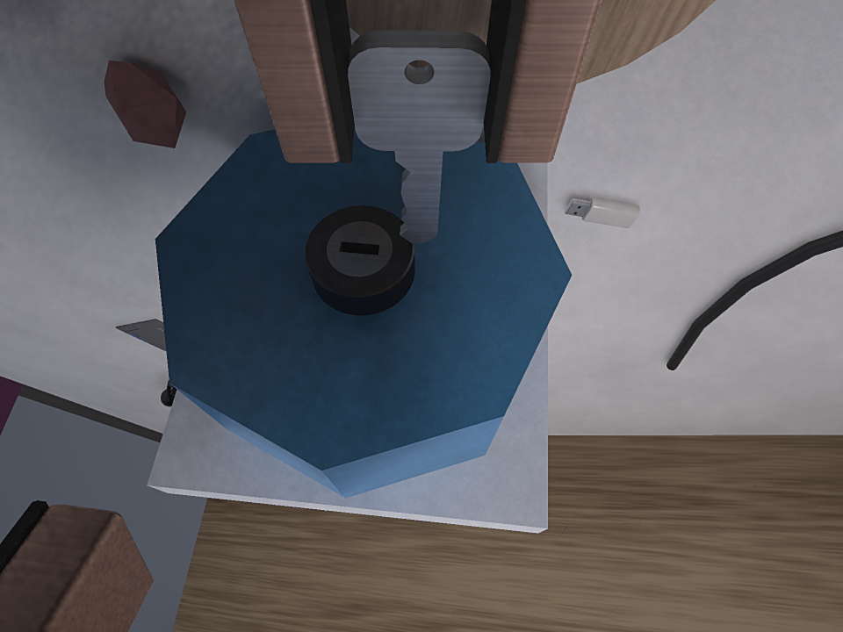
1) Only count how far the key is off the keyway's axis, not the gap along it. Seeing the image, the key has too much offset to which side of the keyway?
The right
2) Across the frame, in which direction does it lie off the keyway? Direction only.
right
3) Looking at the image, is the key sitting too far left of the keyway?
No
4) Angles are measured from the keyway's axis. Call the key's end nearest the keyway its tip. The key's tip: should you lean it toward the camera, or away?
toward
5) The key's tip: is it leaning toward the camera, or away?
away
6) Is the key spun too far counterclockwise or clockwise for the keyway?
Counterclockwise
